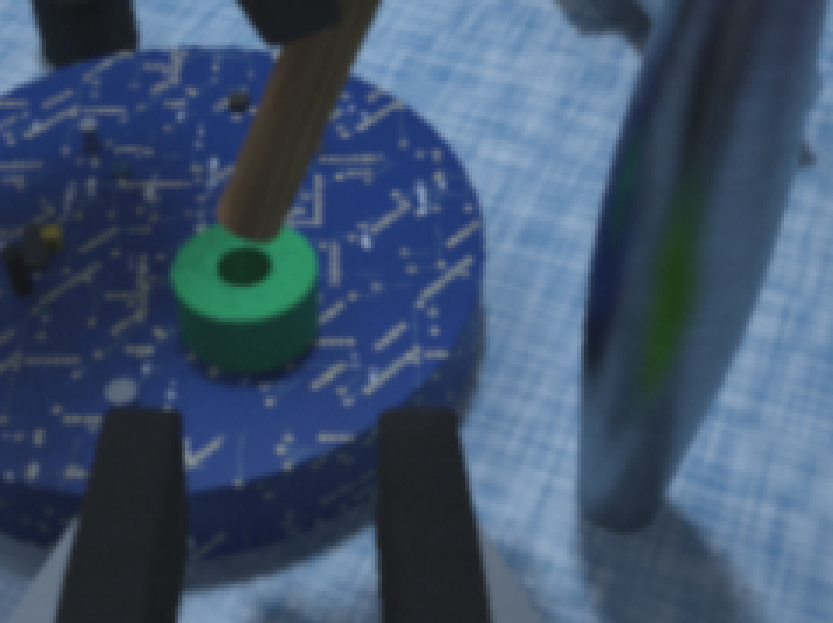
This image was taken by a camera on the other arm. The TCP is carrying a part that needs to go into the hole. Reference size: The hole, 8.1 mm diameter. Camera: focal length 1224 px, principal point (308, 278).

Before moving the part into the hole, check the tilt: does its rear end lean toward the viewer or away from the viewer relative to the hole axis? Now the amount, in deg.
away, 7 degrees
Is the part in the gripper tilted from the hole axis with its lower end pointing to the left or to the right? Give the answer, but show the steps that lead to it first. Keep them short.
Lower end at (248, 221)
20 mm back along its center line: (311, 71)
If it were straight, that would be at (233, 77)
The difference has a component of 78.8 px to the right
At about 9.82 px/mm, that's 78.8 / 9.82 = 8.0 mm
Its rear end leans asin(8.0 / 20) = 24° that way, so its lower end points to the left
Answer: left
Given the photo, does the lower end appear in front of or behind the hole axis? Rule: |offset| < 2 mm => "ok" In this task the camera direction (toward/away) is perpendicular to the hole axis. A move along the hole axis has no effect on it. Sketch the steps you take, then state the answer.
Lower end at (248, 221), hole at (244, 266)
Gap along the axis ≈ 30.5 mm
Pushed straight in, it lands at (265, 391)
Its miss has a component of 125.9 px toward the viewer
Scale that way ≈ 5.45 px/mm
Offset = 125.9 / 5.45 = 23.1 mm
Answer: in front
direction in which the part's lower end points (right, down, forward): [-0.35, 0.75, 0.56]
